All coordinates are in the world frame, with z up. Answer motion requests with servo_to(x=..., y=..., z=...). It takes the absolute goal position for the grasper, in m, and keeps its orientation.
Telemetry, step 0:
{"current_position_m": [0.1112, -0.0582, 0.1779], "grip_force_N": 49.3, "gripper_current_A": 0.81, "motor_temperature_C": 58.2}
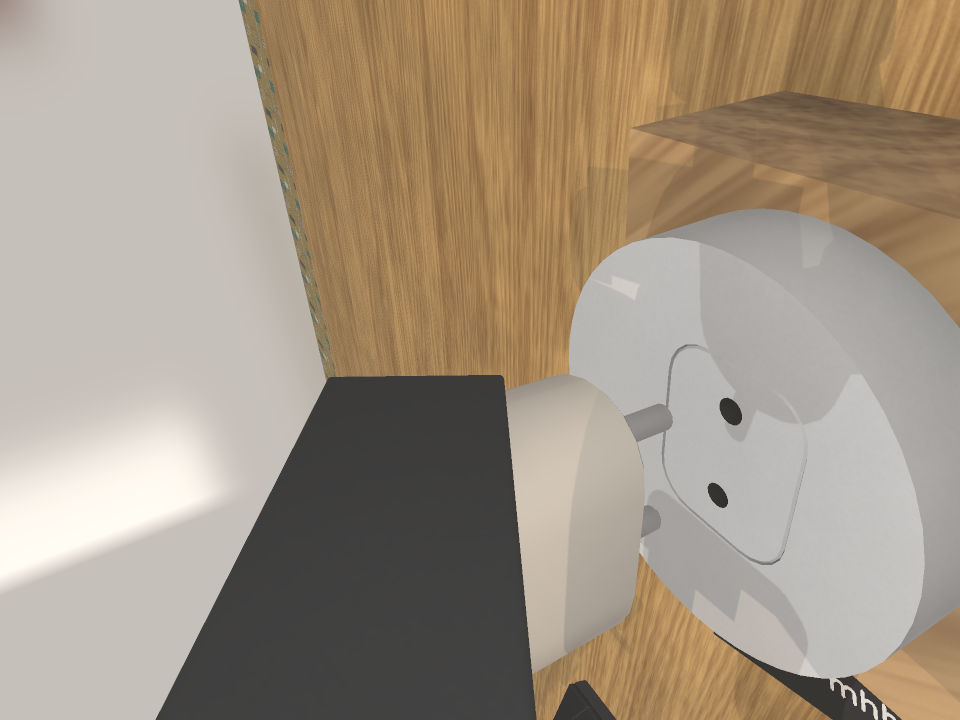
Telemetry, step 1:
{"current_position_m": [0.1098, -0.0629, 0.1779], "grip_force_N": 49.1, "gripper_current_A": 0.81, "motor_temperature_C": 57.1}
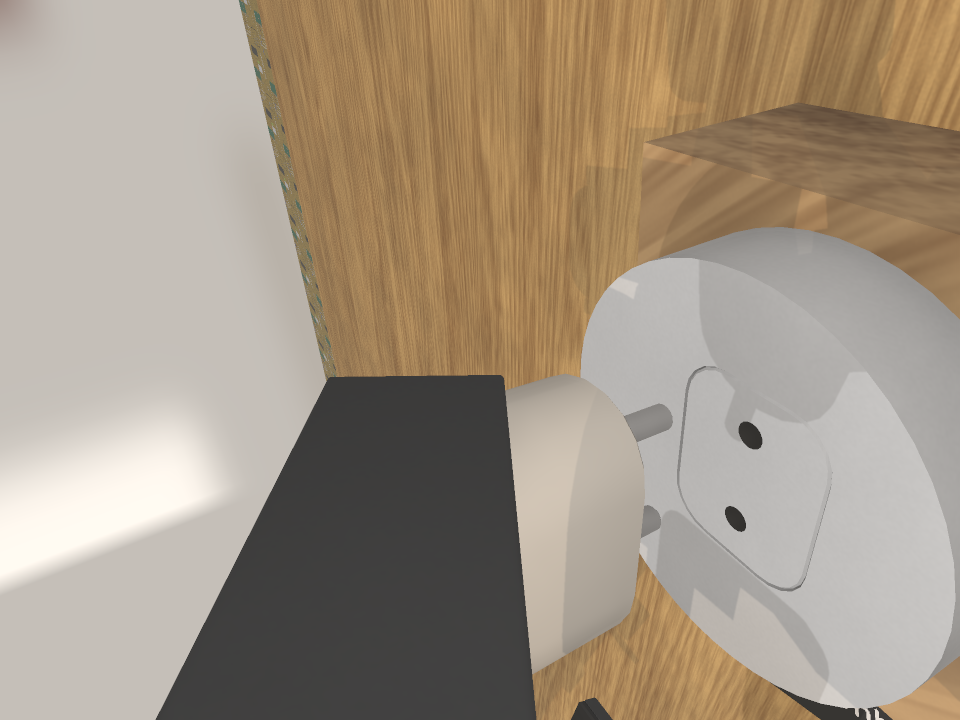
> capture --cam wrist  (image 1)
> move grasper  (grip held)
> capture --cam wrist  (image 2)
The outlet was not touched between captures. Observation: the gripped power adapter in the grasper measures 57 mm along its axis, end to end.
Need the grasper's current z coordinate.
0.1779

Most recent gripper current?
0.81 A

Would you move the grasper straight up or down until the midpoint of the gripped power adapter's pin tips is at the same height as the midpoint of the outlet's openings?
servo_to(x=0.1098, y=-0.0629, z=0.1639)

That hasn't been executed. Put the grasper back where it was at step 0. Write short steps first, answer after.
Now at [0.1098, -0.0629, 0.1779]
Move by [0.0014, 0.0047, 0.0000]
x: 0.1098 + 0.0014 = 0.1112
y: -0.0629 + 0.0047 = -0.0582
z: 0.1779 + 0.0000 = 0.1779
So: servo_to(x=0.1112, y=-0.0582, z=0.1779)
